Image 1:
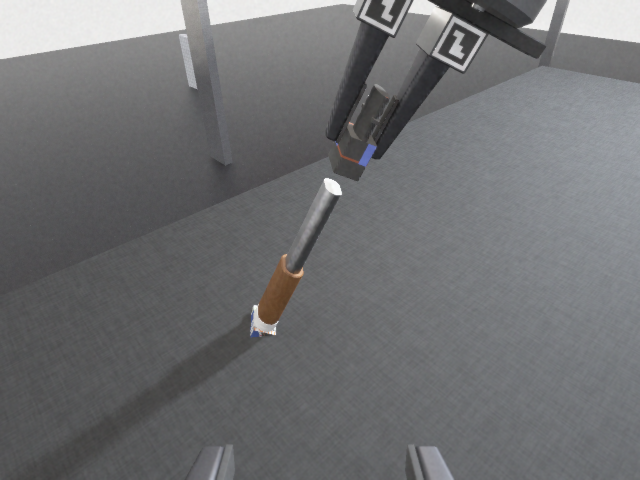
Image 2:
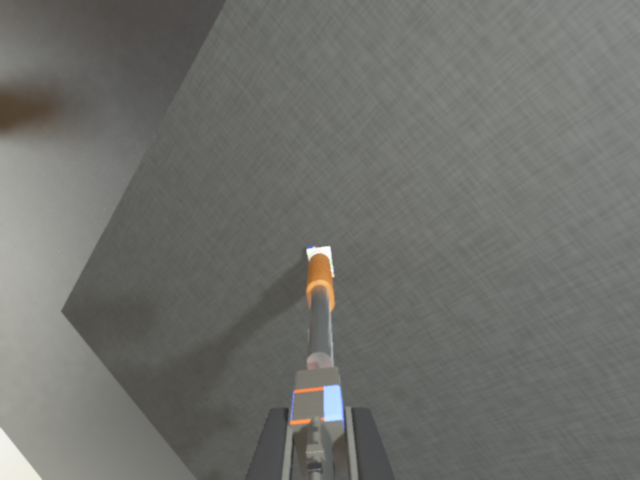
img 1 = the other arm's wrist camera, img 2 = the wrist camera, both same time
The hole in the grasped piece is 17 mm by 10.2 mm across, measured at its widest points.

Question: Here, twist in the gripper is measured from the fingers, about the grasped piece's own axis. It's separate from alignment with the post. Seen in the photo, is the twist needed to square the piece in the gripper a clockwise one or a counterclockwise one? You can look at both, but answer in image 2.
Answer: It's a clockwise twist.
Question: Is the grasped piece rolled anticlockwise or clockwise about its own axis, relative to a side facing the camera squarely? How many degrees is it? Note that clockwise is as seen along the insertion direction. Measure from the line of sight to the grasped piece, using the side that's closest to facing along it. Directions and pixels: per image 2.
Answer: anticlockwise, 8 deg
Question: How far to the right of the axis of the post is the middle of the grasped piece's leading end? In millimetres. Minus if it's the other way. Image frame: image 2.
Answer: 0.1
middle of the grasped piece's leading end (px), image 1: x=342, y=167
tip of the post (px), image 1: x=332, y=186
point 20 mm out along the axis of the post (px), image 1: x=350, y=152
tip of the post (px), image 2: x=320, y=370
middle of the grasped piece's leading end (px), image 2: x=320, y=394
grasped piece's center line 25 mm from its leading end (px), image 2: x=320, y=465
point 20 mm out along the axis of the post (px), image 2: x=320, y=415
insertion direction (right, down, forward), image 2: [0.00, -0.31, 0.95]
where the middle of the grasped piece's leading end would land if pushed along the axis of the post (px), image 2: x=320, y=370
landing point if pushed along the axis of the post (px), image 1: x=332, y=186
